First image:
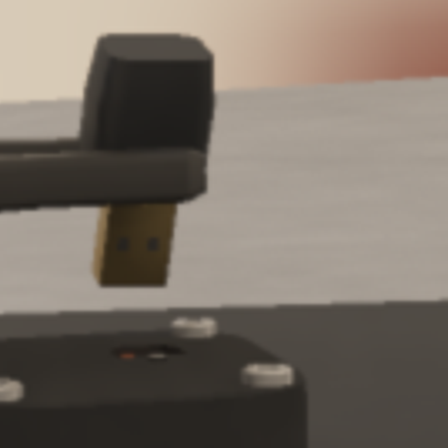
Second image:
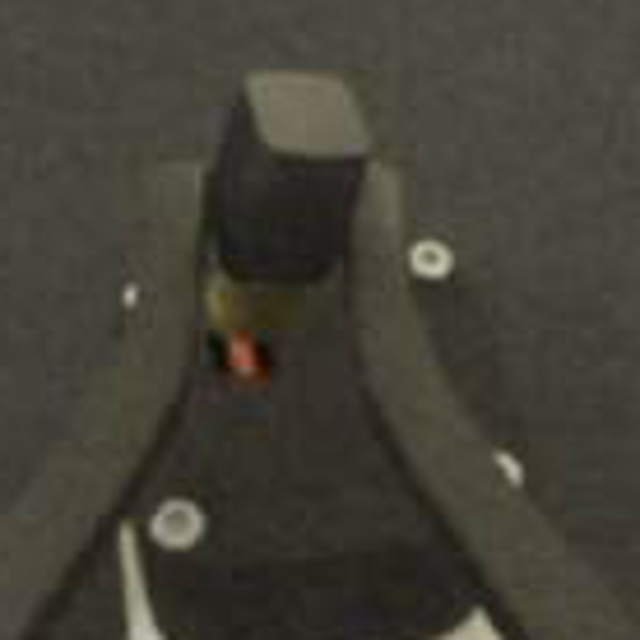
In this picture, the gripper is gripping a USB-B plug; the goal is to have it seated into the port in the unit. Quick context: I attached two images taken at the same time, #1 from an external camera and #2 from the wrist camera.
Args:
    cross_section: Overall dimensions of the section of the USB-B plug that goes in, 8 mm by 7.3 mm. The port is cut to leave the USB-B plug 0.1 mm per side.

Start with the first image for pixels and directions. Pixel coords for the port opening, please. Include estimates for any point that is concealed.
(145, 350)
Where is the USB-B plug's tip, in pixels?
(125, 276)
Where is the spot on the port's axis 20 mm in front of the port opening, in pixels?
(141, 189)
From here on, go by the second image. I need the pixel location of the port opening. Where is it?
(241, 346)
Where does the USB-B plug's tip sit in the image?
(242, 316)
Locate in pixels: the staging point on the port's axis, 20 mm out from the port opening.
(237, 241)
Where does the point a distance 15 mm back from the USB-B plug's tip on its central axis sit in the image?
(273, 219)
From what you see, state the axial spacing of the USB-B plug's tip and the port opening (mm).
9.3
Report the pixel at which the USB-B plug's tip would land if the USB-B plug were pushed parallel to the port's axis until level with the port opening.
(243, 362)
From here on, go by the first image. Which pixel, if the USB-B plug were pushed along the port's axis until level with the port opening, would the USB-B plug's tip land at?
(127, 351)
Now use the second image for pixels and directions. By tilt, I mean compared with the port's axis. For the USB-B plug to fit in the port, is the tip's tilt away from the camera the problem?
No
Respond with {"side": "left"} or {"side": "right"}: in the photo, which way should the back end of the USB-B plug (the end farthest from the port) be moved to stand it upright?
{"side": "left"}
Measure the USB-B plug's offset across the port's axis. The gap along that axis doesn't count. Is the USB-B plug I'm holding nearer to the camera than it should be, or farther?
It's nearer than it should be.
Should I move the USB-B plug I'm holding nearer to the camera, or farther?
I should move it farther.
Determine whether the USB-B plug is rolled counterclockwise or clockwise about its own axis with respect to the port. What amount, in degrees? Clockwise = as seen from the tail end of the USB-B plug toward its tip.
1° counterclockwise
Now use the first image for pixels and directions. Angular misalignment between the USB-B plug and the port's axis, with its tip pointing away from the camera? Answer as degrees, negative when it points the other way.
13
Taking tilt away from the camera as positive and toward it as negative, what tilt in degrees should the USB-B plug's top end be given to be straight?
+13°
